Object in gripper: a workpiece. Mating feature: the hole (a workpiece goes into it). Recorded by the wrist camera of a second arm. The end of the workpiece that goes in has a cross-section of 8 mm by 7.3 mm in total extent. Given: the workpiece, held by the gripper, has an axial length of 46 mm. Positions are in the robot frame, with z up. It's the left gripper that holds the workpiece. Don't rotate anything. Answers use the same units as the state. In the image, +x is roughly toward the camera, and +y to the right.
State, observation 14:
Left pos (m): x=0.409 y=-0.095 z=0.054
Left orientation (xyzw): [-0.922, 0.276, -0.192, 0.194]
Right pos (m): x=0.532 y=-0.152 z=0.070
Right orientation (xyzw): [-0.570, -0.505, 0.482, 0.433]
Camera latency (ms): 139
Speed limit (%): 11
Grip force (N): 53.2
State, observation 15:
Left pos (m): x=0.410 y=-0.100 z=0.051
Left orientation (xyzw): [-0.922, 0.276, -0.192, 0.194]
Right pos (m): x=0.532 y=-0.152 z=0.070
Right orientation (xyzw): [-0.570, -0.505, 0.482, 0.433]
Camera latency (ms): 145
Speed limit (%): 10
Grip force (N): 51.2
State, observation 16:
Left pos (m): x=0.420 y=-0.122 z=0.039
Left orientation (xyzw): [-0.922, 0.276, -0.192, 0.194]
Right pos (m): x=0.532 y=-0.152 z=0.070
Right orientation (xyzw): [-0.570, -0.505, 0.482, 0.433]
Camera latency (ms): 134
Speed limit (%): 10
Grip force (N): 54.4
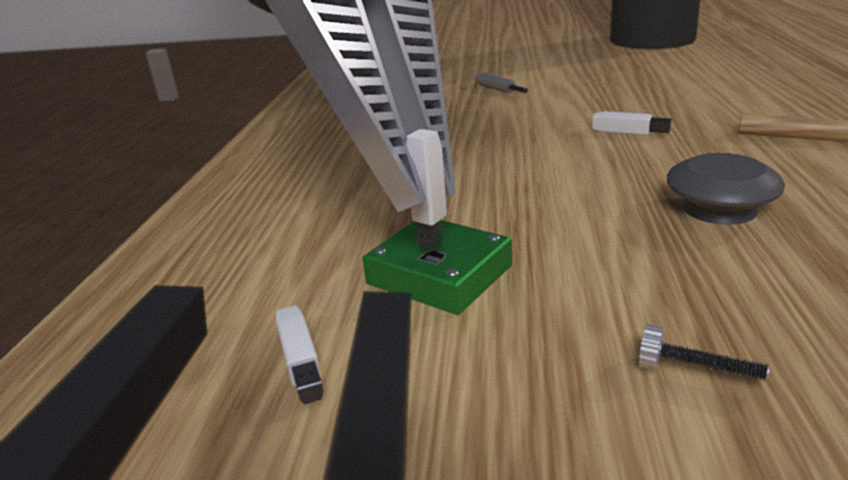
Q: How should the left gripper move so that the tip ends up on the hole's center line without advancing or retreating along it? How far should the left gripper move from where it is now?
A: x=0.000 y=0.000 z=0.000
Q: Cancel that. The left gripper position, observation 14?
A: x=0.409 y=-0.095 z=0.054
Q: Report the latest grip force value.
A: 54.4 N
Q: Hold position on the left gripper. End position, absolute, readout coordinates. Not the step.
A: x=0.420 y=-0.122 z=0.039
